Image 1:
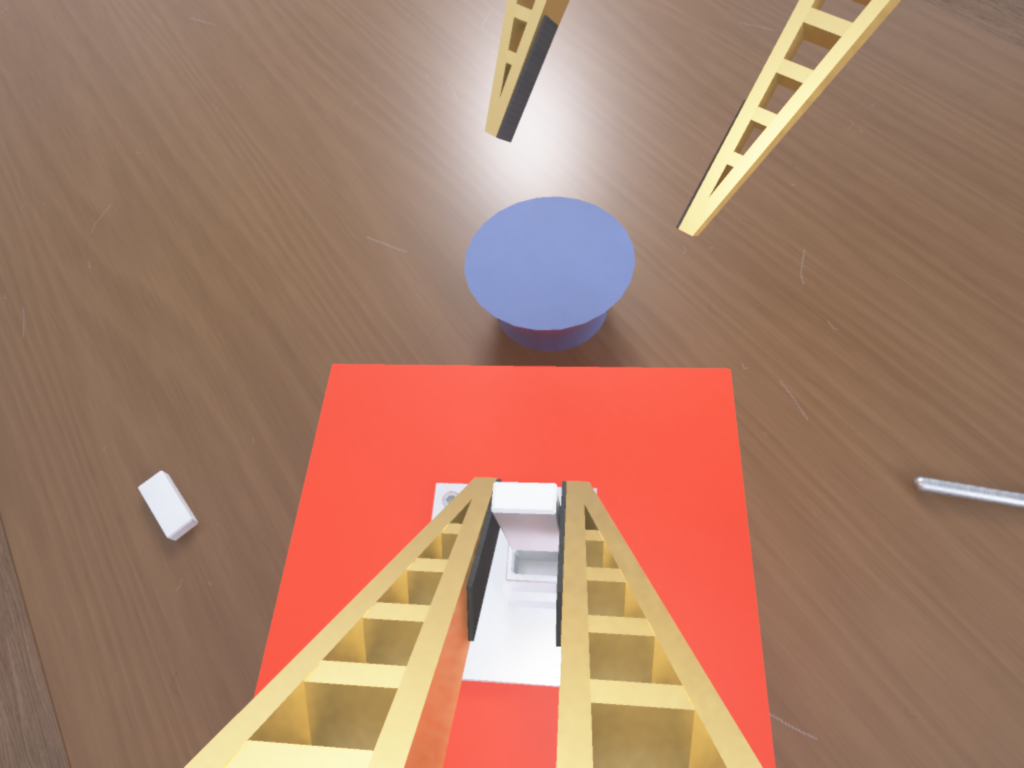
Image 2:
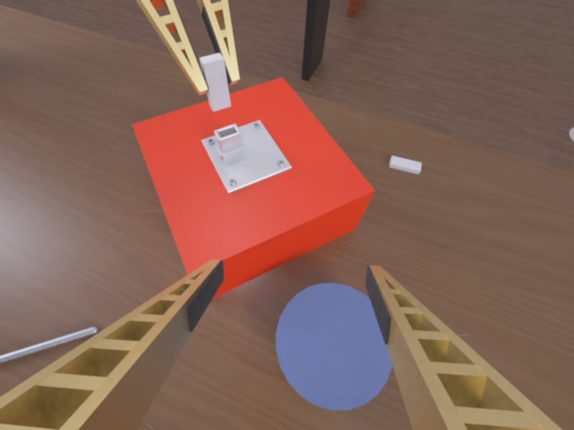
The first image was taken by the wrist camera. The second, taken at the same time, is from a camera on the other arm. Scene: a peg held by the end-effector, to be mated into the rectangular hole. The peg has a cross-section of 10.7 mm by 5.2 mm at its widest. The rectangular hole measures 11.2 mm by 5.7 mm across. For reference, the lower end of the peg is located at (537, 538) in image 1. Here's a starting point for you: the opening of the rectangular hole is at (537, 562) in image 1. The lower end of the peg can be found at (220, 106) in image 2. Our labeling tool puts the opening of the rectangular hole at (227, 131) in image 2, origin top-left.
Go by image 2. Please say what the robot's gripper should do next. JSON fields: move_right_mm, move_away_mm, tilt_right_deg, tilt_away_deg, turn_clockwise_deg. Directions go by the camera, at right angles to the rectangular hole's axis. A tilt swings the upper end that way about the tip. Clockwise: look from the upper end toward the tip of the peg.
{"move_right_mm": 0.9, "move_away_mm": 0.7, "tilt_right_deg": -1, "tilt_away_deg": -1, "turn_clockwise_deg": 0}
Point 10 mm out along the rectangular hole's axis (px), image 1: (535, 551)
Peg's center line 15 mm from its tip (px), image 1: (531, 518)
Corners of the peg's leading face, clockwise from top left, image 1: (515, 527), (562, 529), (561, 549), (513, 548)
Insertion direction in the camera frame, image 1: [0.09, 0.48, 0.87]
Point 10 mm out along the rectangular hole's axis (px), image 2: (224, 118)
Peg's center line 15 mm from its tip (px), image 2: (216, 82)
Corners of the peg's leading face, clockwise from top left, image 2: (211, 107), (227, 102), (230, 106), (213, 111)
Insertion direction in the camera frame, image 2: [-0.02, 0.49, 0.87]
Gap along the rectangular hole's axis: 19.1 mm
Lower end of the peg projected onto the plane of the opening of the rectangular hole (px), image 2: (226, 132)
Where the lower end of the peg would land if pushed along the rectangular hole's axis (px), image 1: (542, 560)
